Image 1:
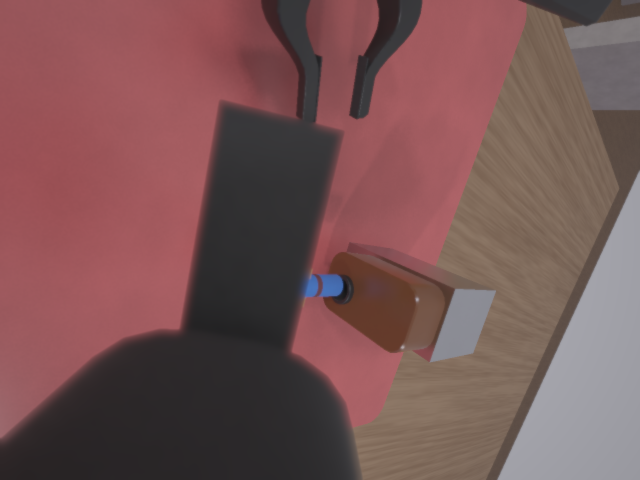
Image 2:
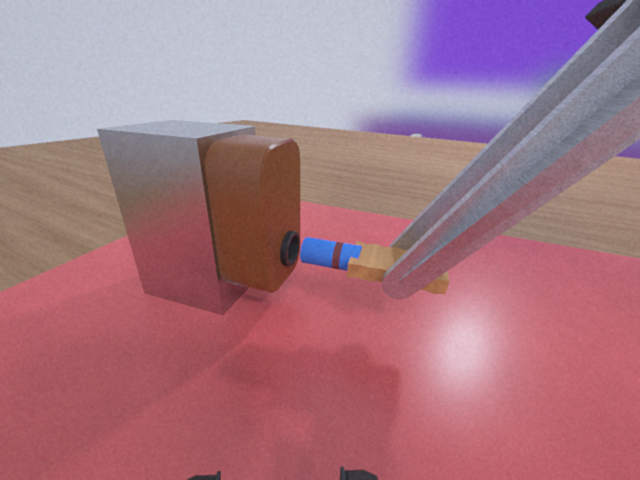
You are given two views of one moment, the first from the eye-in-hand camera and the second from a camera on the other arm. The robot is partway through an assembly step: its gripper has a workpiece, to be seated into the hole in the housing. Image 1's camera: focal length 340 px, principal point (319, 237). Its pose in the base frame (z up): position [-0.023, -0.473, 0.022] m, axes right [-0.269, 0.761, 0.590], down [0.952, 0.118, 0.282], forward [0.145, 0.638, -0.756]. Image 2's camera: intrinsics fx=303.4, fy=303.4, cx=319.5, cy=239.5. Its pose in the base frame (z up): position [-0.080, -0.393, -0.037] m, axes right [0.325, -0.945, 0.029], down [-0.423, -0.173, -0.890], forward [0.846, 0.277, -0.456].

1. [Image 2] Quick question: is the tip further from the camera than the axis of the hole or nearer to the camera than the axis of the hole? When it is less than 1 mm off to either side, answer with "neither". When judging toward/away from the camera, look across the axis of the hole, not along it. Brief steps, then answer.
Image 2: tip at (304, 249), hole at (293, 249)
Image 1: tip at (336, 285), hole at (339, 289)
Let g be the gap along the axis, d the offset away from image 2's camera, and s the offset downward in image 2
s ≈ -0.6 mm
In image 2 it looks 4.3 mm out along the axis: 0.94 g + 0.35 d = 4.3
In image 1 it looks -2.1 mm across the axis (down is positive): 0.6 d - 0.8 s = -2.1
Solving: g = 6.2 mm, d = -4.3 mm
Answer: nearer
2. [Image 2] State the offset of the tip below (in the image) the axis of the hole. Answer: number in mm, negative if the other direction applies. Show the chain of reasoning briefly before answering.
Tip at (304, 249), hole at (293, 249)
Gap along the axis ≈ 6.2 mm
Pushed straight in, it lands at (290, 247)
Its miss has a component of 1.5 px toward the top of the picture
Scale that way ≈ 2.33 px/mm
Offset = 1.5 / 2.33 = 0.6 mm
Answer: -0.6
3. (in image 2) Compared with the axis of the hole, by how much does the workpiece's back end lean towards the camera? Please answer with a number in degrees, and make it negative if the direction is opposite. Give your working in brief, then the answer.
If it were straight, the workpiece would be seen about 71° from end-on
It's seen about 74° from end-on
Its back end leans 74 - 71 = 3° further from the camera, so its tip points nearer to the camera
Answer: -3
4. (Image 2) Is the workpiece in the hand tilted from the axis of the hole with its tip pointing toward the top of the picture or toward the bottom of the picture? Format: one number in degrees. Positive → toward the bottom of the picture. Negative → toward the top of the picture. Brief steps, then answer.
Tip at (304, 249)
50 mm back along its center line: (429, 271)
If it were straight, that would be at (429, 274)
The difference has a component of 2.4 px toward the top of the picture
At about 2.67 px/mm, that's 2.4 / 2.67 = 0.9 mm
Its back end leans asin(0.9 / 50) = 1° that way, so its tip points toward the bottom of the picture
Answer: 1
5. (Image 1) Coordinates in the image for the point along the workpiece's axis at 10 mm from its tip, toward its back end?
(321, 285)
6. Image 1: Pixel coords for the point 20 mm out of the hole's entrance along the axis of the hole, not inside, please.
(310, 288)
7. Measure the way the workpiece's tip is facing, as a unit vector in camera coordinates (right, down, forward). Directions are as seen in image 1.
[0.78, 0.07, 0.62]
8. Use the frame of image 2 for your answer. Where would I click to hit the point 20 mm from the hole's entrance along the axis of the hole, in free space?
(337, 257)
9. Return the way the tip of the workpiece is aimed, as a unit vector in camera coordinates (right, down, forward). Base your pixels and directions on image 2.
[-0.96, -0.16, 0.23]
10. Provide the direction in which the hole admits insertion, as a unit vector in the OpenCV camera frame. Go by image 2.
[-0.95, -0.17, 0.28]
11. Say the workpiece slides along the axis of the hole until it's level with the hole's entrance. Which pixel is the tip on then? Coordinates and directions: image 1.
(344, 285)
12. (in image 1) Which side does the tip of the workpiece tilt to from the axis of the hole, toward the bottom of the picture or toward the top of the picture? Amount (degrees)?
up, 2°
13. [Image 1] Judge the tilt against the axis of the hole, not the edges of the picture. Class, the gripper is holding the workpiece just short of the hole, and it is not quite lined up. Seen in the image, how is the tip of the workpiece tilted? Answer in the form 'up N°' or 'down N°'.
up 2°
